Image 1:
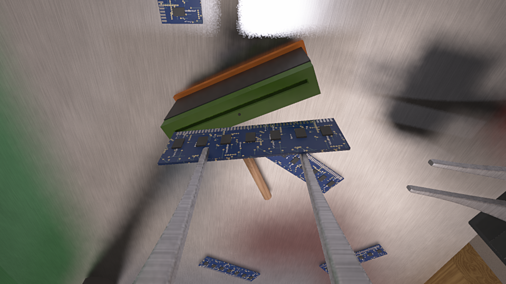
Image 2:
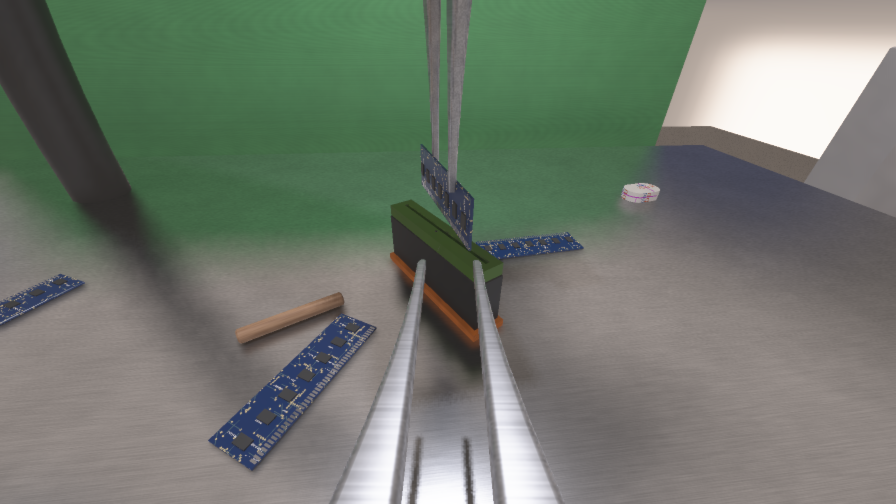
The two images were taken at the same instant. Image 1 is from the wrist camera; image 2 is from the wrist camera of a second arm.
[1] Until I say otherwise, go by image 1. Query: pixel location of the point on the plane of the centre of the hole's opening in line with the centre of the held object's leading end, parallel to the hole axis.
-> [252, 111]

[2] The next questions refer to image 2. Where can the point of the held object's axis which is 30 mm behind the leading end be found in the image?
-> [442, 167]

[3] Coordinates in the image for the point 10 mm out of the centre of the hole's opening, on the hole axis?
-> [441, 217]

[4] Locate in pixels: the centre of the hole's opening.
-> [441, 229]

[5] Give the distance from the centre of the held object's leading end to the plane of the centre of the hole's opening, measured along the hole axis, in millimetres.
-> 20.0 mm

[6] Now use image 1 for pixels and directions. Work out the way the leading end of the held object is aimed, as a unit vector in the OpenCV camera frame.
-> [0.01, -0.57, 0.82]

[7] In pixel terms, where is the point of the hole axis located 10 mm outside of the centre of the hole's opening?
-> [235, 115]

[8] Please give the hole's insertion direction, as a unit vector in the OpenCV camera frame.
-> [0.01, -0.57, 0.82]

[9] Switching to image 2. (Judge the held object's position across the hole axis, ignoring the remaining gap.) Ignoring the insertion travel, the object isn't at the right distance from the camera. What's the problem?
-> It's too close to the camera.

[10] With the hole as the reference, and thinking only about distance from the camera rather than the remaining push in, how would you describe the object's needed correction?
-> Further from the camera

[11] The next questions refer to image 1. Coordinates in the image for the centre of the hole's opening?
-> [236, 108]

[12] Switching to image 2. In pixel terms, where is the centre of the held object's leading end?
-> [442, 211]

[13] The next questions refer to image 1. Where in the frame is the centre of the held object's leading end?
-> [252, 126]

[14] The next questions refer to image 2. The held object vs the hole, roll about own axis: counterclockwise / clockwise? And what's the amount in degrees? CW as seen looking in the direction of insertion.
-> clockwise, 16.9 deg

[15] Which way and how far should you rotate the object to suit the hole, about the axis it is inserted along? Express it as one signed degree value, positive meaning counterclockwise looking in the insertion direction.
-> +16.9°

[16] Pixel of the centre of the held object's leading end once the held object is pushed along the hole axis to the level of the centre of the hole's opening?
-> [441, 237]

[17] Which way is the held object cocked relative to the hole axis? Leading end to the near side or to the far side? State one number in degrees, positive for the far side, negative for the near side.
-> 0.0

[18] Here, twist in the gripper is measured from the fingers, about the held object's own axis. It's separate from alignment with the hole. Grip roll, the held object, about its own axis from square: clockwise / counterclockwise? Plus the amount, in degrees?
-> counterclockwise, 6.5 deg
